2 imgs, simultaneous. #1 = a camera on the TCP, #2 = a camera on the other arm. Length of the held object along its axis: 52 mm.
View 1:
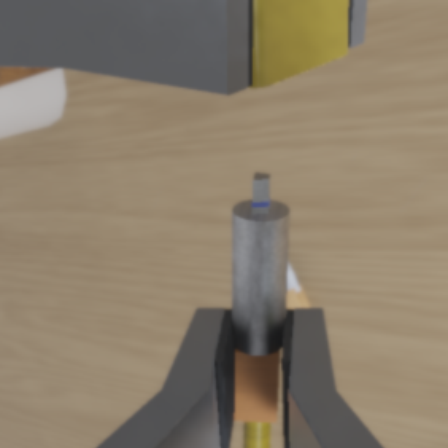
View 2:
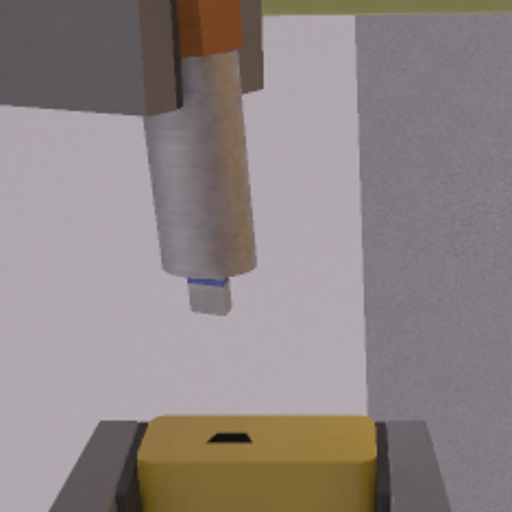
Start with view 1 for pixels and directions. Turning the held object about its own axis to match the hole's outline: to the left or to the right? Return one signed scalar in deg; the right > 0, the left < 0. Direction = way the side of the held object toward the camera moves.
-28
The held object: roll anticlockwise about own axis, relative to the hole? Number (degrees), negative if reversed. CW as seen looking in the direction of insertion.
-28
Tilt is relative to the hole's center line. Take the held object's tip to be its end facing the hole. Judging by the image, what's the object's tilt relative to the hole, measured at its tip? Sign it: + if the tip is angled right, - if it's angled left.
3°
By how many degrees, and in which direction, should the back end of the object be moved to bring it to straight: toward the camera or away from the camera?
2°, away from the camera
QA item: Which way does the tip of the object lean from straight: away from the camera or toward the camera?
The tip leans 2° away from the camera.
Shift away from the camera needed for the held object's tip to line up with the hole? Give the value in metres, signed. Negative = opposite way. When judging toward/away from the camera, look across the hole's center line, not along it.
0.0017
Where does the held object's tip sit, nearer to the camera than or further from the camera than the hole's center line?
Nearer
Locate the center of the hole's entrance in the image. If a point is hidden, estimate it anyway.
(256, 70)
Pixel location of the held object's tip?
(261, 176)
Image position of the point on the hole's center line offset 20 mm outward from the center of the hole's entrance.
(260, 197)
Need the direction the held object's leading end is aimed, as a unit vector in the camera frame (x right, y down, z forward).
[0.03, -0.87, -0.49]
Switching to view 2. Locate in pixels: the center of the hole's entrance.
(230, 437)
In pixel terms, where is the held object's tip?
(214, 310)
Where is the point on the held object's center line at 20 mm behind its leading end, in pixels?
(195, 138)
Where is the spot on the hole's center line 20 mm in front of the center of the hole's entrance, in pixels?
(223, 280)
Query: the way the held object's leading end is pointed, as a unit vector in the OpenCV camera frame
[0.05, 0.88, 0.46]
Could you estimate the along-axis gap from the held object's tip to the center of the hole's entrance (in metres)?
0.0159
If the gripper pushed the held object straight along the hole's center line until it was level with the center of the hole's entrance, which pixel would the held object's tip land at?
(220, 434)
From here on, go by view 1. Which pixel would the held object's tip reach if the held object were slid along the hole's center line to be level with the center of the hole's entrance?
(258, 72)
